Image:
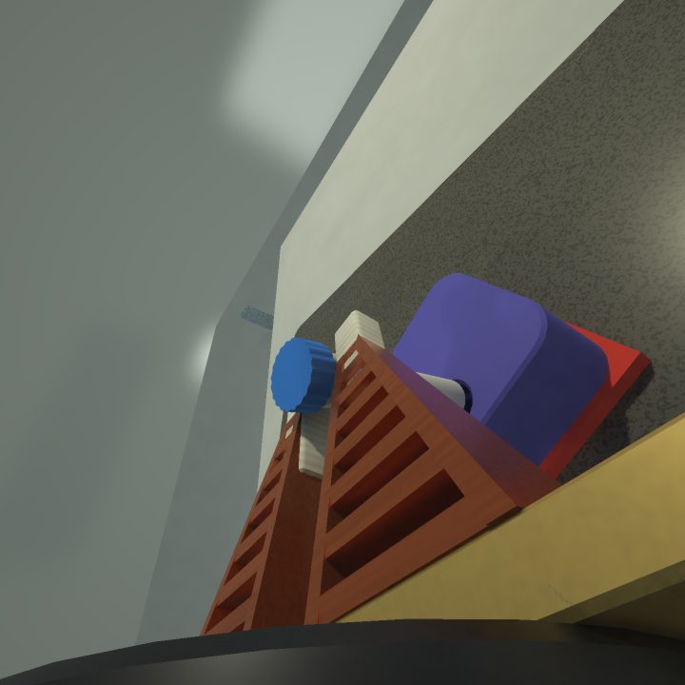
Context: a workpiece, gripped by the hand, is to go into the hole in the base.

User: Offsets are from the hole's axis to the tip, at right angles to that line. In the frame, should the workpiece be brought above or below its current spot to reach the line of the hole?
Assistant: Below

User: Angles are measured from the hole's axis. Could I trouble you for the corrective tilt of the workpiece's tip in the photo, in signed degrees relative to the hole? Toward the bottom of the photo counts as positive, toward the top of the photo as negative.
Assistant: +7.3°

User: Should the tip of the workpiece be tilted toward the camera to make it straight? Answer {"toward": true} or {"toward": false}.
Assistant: {"toward": true}

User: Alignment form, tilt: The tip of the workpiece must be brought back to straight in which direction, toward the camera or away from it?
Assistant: The tip must be brought back 12.4° toward the camera.

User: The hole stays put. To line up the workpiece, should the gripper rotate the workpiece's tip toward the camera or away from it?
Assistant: Rotate the tip 12.4° toward the camera.
